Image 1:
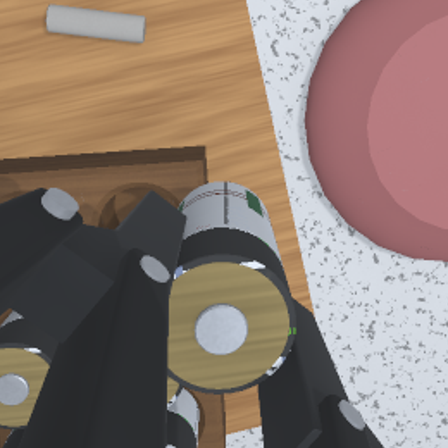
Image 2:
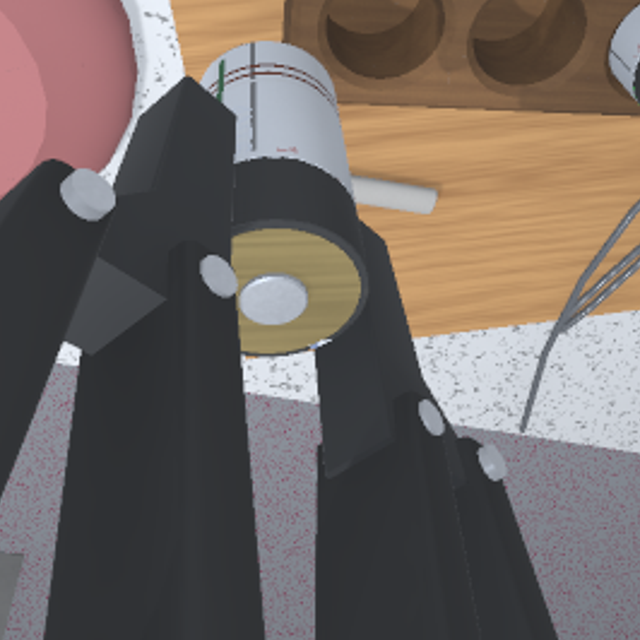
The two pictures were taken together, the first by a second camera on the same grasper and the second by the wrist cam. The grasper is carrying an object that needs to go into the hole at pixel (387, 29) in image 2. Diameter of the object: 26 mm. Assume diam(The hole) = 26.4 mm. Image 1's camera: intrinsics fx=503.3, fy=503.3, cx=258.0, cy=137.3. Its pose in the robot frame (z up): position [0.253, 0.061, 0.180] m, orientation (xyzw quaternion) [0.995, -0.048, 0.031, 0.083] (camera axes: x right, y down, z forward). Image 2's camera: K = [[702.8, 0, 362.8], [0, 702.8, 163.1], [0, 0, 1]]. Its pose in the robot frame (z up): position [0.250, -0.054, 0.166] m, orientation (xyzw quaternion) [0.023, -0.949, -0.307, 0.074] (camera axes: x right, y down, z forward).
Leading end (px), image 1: (221, 228)
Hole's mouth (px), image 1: (140, 229)
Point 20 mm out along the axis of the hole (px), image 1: (128, 254)
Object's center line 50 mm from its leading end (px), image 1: (221, 327)
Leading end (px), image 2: (267, 102)
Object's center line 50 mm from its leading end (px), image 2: (273, 295)
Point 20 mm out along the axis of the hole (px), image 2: (403, 74)
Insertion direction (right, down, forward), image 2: [-0.13, -0.59, 0.80]
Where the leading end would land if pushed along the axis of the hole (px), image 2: (265, 49)
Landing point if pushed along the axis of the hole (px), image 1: (222, 204)
